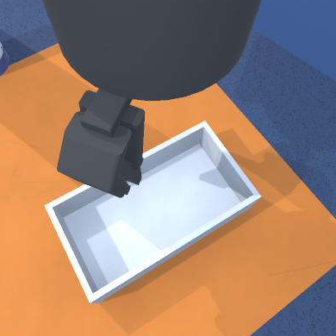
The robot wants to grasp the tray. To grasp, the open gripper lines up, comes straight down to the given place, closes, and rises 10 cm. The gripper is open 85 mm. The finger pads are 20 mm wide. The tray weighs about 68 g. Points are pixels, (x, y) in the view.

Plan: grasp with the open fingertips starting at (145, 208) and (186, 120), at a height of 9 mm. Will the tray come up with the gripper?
Yes.
